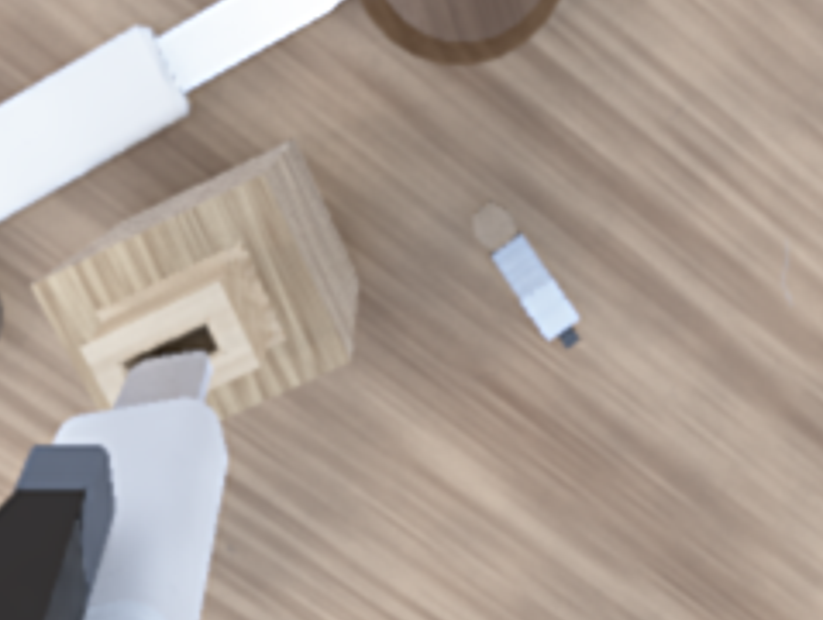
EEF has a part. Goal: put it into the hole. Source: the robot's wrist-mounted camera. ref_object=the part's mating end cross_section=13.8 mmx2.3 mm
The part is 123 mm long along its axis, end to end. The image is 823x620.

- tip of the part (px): (174, 358)
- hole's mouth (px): (170, 357)
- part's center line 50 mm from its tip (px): (143, 449)
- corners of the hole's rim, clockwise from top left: (121, 362), (205, 323), (219, 351), (136, 389)
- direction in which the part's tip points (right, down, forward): [-0.04, -0.43, 0.90]
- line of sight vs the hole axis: 14°
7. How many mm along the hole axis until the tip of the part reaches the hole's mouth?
Can't tell exactly when looking along the axis: probably 0 to 24 mm. A look from the side would settle it.
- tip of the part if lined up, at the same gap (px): (165, 363)
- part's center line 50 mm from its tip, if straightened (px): (128, 430)
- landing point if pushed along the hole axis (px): (179, 351)
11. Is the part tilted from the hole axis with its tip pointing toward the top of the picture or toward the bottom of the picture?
up
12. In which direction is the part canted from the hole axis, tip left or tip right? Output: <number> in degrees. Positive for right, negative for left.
-2
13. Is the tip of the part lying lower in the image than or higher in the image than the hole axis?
higher
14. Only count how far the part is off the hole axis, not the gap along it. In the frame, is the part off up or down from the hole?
up
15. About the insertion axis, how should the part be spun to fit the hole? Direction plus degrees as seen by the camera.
CCW 15°
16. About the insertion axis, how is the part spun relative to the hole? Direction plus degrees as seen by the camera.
CW 15°
